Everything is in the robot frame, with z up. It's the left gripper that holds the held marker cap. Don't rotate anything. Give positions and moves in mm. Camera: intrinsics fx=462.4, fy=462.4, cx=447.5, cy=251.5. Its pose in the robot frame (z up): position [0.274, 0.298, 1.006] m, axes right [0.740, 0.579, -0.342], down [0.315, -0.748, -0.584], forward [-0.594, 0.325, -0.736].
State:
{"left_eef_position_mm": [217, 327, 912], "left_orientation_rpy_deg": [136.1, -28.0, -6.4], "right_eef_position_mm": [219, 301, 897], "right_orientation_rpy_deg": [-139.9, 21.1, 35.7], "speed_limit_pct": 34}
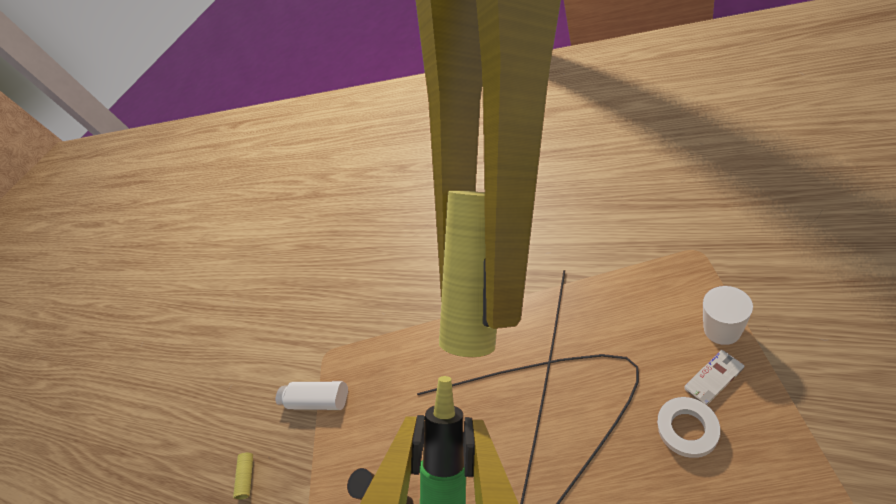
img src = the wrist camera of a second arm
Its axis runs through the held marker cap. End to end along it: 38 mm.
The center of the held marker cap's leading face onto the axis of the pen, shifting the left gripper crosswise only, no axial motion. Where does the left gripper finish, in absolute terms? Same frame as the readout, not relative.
[216, 322, 916]
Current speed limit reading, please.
34%
